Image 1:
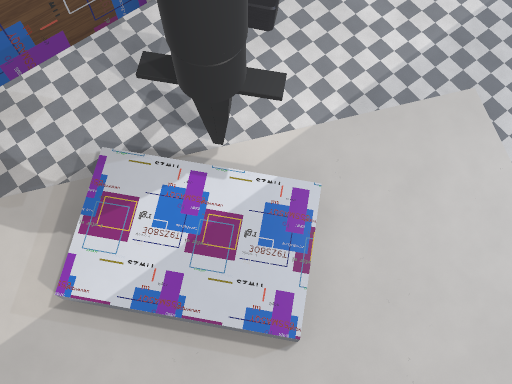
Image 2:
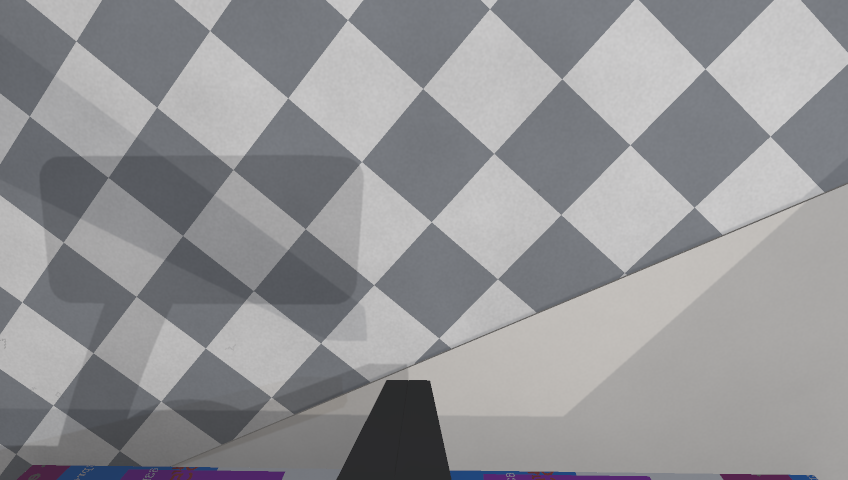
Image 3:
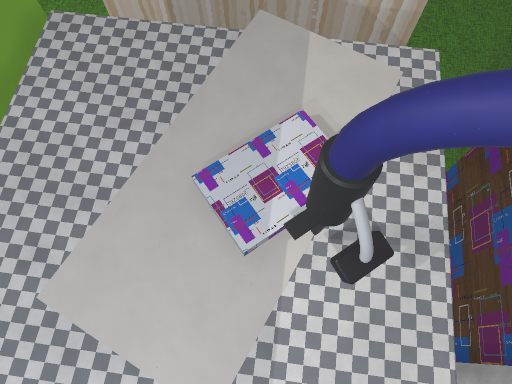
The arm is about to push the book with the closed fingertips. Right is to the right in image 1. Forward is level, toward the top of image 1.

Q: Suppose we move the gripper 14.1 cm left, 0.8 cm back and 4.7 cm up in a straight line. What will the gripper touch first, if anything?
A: Nothing
